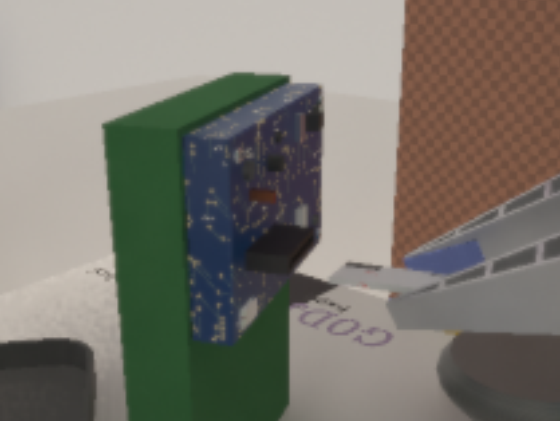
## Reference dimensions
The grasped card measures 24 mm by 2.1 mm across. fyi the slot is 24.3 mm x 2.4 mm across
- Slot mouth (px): [302, 250]
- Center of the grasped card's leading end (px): [338, 271]
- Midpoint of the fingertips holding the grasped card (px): [401, 290]
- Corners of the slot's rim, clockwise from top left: [313, 234], [312, 241], [290, 268], [290, 260]
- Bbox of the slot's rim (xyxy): [290, 234, 313, 268]
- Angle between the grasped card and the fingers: 25 deg
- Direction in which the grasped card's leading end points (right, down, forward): [-0.95, -0.13, 0.29]
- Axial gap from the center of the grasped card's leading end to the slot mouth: 11.9 mm
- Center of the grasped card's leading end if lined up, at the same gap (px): [338, 254]
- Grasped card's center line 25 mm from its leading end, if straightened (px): [418, 281]
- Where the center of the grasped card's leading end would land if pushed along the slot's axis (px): [301, 267]

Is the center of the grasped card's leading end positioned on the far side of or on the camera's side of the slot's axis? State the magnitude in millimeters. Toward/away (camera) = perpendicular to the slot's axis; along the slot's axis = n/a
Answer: Unclear from this view: somewhere between 7.0 mm to the camera's side and 6.0 mm to the far side. A closer look or another angle would help.

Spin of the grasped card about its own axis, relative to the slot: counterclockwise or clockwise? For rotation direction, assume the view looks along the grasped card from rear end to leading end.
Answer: Clockwise

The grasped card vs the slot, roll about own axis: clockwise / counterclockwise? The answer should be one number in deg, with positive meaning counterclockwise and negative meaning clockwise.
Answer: -10

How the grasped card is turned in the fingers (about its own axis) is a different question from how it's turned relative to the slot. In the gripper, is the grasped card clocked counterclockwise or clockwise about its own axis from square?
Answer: Clockwise

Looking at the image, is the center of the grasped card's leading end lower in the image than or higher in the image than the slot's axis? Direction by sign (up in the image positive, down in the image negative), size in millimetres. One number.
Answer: -5.2
